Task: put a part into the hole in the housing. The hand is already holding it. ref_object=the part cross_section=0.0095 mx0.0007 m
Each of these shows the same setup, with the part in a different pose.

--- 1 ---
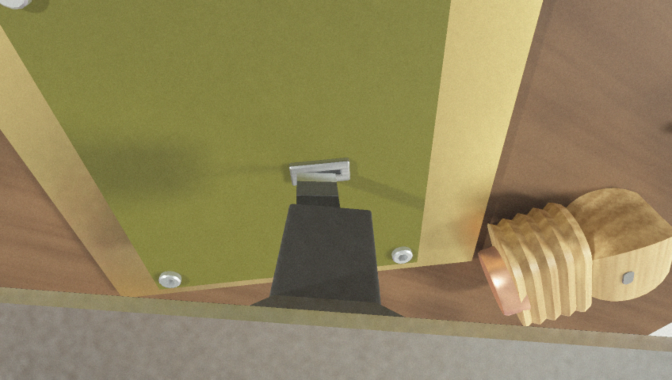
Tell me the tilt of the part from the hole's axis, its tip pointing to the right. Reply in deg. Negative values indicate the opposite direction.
0

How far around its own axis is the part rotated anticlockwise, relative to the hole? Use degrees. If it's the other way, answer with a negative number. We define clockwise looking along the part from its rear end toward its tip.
-8

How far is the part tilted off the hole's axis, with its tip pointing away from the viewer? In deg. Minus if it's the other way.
8

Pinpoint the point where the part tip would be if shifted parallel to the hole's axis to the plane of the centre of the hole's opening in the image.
(315, 171)

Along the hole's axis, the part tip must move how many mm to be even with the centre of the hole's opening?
1.2 mm

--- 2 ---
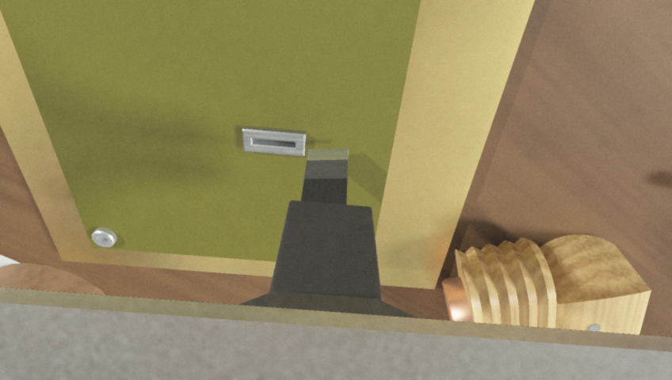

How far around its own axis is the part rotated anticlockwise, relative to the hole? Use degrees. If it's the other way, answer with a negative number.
9

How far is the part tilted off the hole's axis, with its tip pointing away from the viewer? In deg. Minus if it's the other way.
-10

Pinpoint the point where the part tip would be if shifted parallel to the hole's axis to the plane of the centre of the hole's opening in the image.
(328, 147)

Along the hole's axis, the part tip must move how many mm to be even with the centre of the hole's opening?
1.2 mm

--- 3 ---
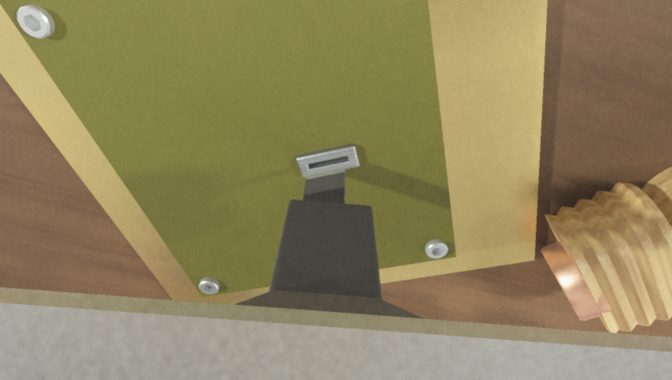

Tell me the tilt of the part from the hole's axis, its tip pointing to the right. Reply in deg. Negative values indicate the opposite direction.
0

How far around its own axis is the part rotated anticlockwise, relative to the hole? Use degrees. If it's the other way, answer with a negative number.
0

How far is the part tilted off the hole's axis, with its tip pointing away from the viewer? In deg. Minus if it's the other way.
0

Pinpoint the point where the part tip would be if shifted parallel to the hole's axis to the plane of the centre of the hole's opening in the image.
(326, 163)

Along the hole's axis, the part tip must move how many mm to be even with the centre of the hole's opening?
2.0 mm

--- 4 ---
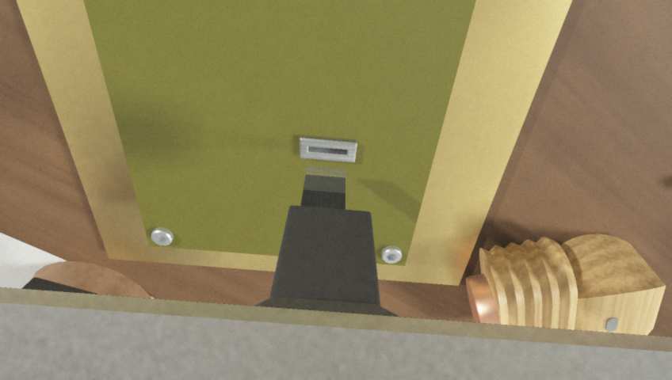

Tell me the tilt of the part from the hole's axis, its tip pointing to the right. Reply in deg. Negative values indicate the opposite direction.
0

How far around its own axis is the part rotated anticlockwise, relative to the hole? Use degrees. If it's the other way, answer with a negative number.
0

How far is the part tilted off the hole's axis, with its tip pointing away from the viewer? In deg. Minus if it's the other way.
0

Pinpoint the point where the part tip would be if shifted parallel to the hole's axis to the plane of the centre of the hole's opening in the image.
(327, 151)

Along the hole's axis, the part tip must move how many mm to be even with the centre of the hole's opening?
8.3 mm
